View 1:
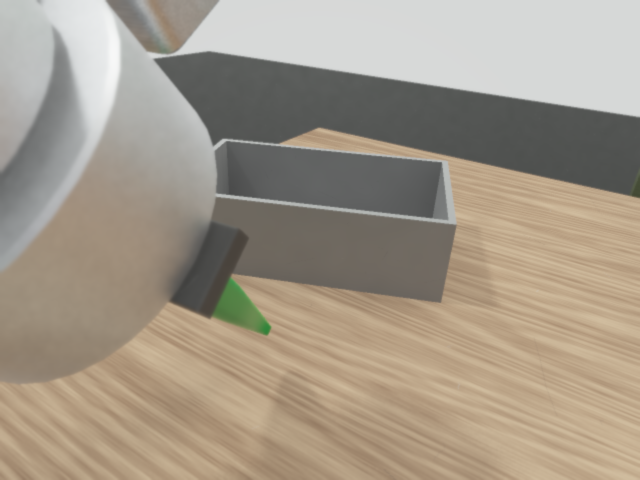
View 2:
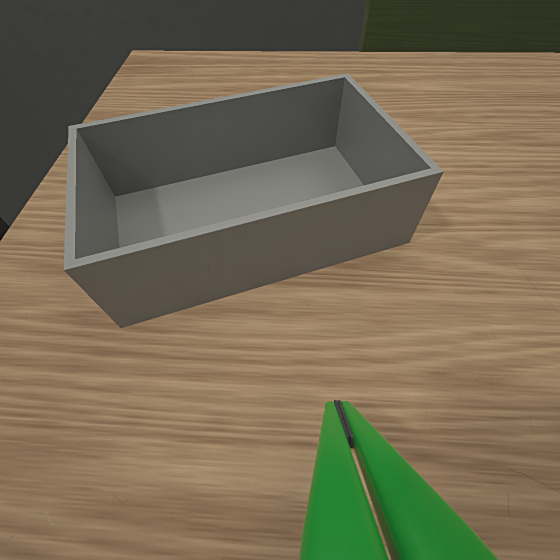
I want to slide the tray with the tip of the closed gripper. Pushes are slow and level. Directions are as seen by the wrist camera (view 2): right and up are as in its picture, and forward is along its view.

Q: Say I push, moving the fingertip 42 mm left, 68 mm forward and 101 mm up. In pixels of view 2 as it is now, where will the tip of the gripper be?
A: (243, 183)

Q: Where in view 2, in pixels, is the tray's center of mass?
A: (247, 196)

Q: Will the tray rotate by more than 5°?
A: No.
